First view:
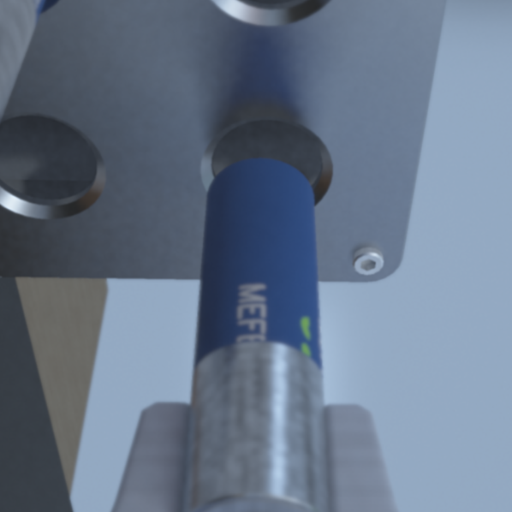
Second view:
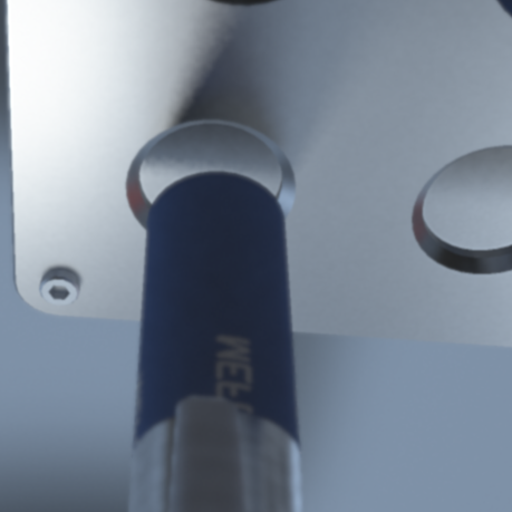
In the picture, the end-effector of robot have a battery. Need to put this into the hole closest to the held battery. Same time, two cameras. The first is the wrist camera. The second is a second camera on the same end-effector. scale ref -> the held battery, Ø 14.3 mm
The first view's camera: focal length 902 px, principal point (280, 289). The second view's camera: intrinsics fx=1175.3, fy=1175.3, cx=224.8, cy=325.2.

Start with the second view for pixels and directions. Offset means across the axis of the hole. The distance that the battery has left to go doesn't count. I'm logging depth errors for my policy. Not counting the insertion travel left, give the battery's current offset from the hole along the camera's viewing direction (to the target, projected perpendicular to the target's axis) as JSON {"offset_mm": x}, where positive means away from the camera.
{"offset_mm": -0.8}
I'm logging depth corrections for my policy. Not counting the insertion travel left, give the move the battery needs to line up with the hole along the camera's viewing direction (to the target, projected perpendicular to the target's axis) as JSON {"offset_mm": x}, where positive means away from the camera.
{"offset_mm": 0.8}
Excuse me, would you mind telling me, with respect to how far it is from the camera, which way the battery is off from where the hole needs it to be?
Too near the camera
